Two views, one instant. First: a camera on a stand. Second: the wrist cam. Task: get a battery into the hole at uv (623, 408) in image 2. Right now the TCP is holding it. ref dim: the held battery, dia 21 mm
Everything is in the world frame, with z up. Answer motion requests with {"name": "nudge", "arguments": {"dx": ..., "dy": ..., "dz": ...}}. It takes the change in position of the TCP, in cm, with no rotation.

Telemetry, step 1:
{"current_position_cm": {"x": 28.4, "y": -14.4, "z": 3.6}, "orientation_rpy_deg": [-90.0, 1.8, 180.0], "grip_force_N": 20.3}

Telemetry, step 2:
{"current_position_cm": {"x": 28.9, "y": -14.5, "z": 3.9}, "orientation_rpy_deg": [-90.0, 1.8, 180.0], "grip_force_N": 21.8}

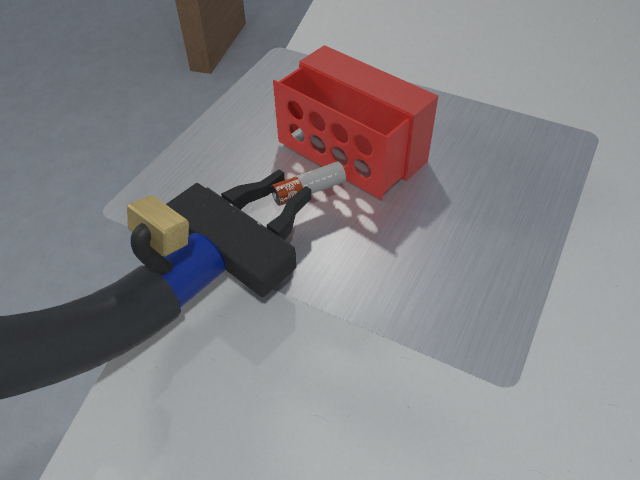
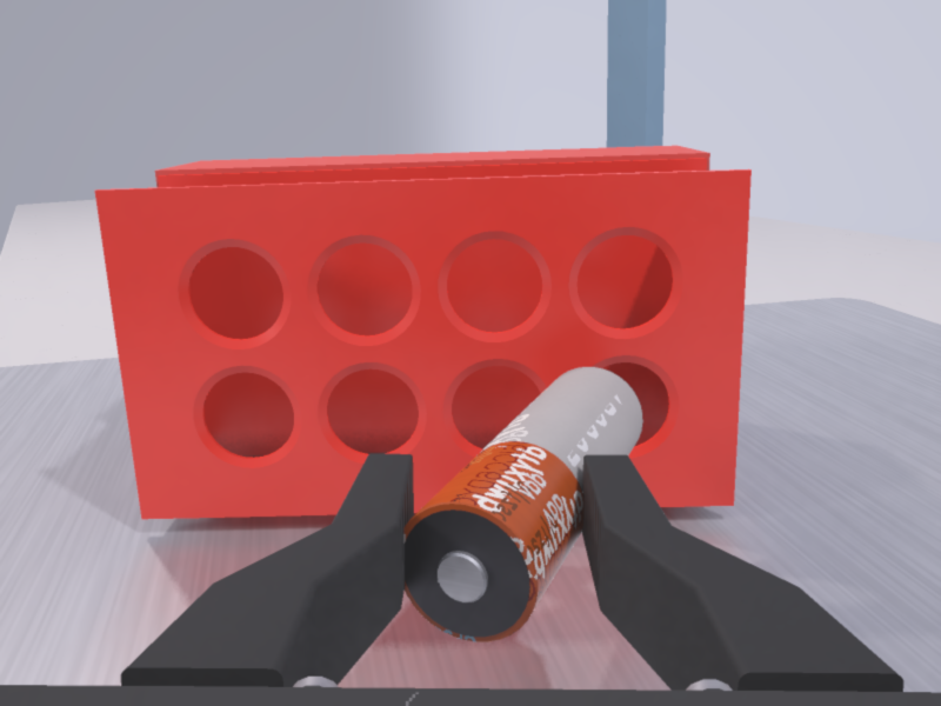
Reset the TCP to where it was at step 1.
{"name": "nudge", "arguments": {"dx": -0.5, "dy": 0.1, "dz": -0.3}}
